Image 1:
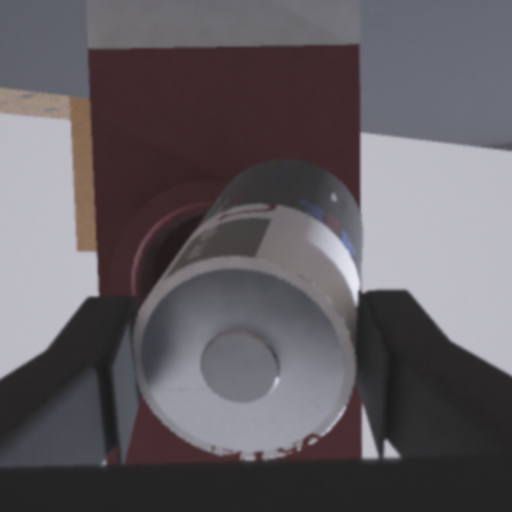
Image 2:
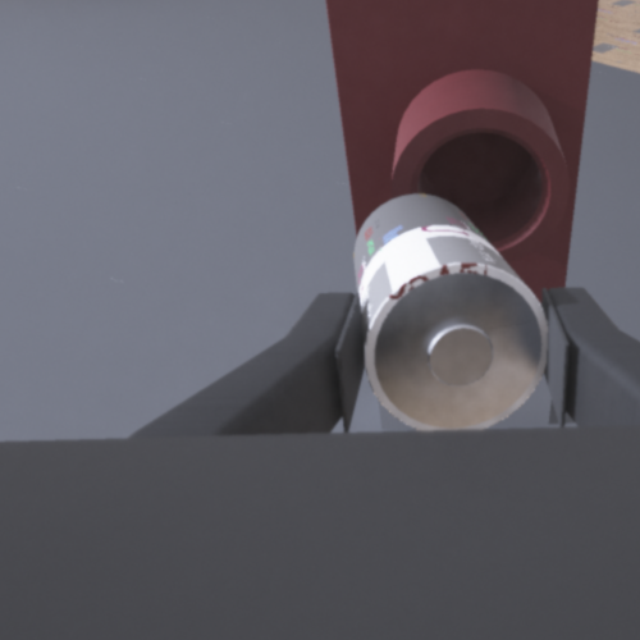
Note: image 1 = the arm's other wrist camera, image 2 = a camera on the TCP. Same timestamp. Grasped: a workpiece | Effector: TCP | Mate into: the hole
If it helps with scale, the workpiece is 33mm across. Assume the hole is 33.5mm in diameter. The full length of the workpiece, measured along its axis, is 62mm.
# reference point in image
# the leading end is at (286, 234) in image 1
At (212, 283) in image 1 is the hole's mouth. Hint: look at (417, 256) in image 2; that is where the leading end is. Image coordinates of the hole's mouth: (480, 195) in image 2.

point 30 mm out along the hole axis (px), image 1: (205, 294)
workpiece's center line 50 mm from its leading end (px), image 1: (252, 332)
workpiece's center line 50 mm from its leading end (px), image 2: (449, 329)
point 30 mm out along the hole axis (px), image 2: (486, 258)
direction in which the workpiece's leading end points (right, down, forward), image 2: [-0.18, -0.35, 0.92]
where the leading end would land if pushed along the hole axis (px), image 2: (418, 232)
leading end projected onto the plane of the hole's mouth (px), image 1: (283, 233)

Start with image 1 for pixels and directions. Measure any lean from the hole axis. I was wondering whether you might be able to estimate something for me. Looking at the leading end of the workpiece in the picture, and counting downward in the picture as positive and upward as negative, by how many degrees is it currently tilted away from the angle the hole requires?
-17°

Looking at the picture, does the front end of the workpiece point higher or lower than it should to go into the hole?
higher

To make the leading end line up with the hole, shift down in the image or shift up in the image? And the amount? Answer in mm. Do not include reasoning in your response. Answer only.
down, 11.5 mm

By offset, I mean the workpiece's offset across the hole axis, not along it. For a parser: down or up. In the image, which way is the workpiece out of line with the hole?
up

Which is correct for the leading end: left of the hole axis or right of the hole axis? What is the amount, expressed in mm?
right, 16.7 mm

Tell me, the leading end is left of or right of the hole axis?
right

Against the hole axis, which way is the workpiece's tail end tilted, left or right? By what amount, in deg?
left, 9°

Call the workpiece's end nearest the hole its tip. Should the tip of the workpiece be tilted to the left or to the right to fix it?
The tip should be tilted to the left.

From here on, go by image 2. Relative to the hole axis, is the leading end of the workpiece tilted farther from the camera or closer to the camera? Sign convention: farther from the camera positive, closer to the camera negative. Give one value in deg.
17

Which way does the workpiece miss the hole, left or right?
left

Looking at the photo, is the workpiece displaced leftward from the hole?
Yes
